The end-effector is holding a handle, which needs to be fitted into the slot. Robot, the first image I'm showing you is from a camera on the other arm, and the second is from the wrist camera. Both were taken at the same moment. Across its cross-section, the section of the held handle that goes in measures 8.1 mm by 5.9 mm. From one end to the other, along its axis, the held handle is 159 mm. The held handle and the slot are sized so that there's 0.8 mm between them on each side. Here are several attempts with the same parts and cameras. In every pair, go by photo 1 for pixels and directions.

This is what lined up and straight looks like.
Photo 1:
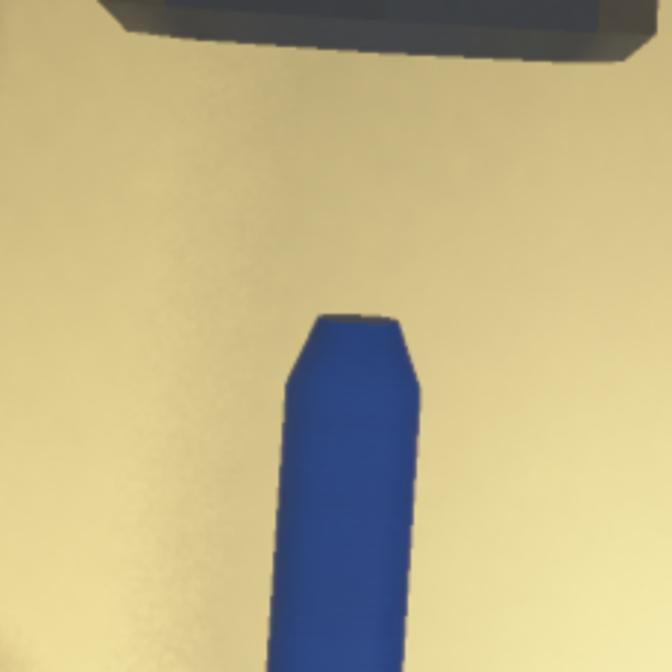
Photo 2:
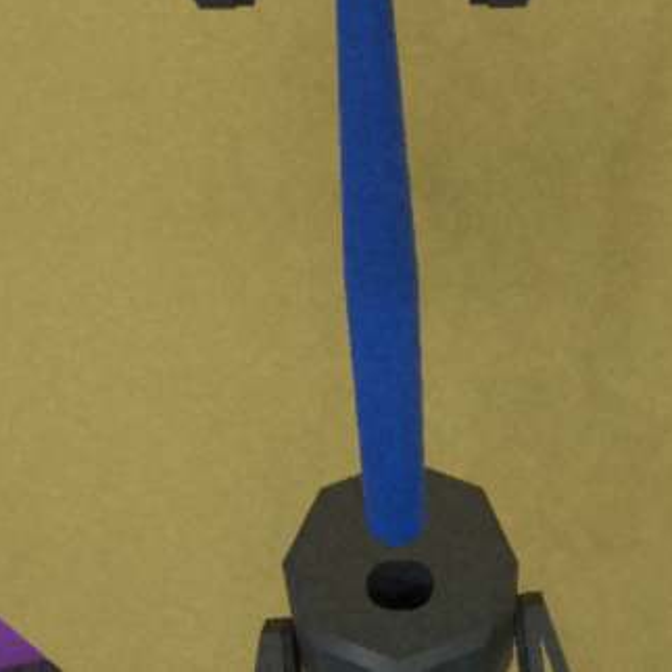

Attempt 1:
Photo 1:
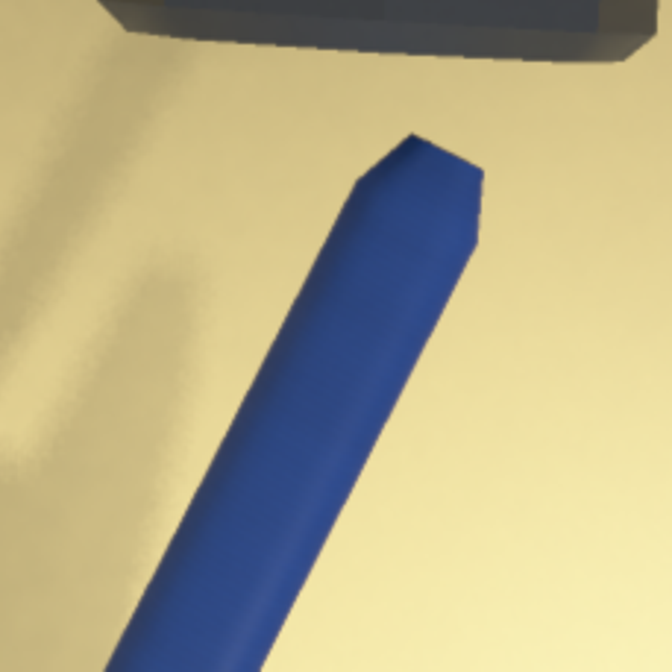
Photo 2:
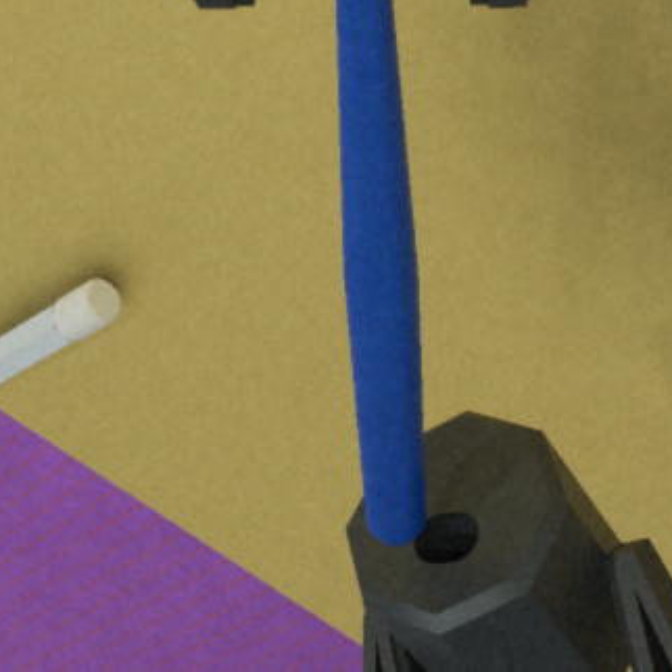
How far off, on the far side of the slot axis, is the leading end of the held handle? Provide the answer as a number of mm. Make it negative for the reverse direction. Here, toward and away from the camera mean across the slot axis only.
-2
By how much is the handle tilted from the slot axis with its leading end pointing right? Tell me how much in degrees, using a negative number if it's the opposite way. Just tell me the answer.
24
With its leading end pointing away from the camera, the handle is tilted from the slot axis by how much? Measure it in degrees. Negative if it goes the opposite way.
1

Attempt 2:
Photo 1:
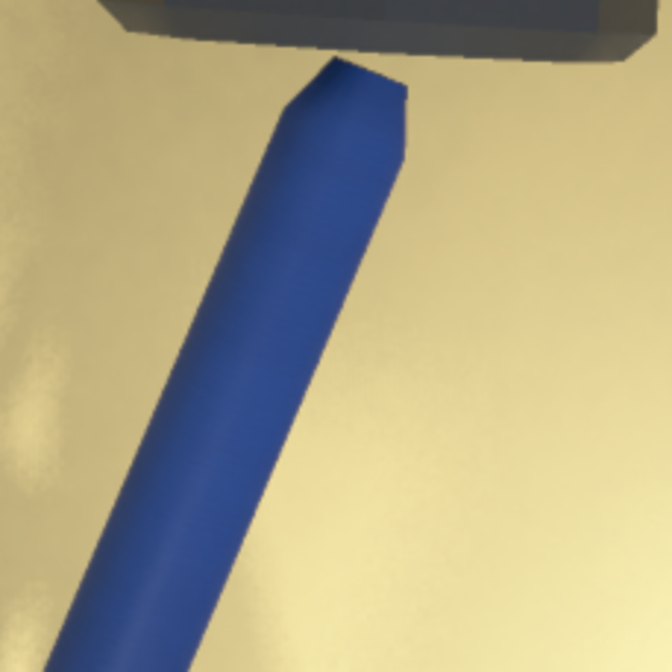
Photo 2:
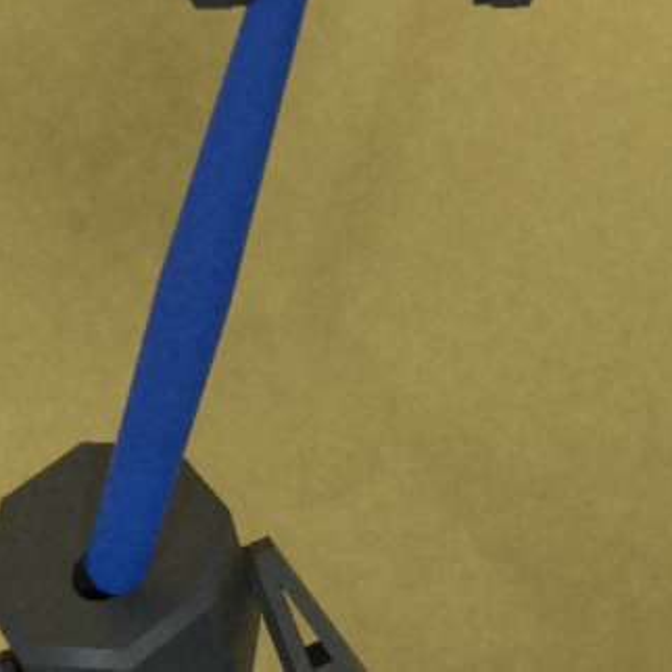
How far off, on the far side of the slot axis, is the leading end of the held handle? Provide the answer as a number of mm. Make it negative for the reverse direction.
-2
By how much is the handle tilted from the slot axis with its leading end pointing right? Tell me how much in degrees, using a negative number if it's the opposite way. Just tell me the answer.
19
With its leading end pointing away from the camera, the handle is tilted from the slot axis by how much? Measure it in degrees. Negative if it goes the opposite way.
1
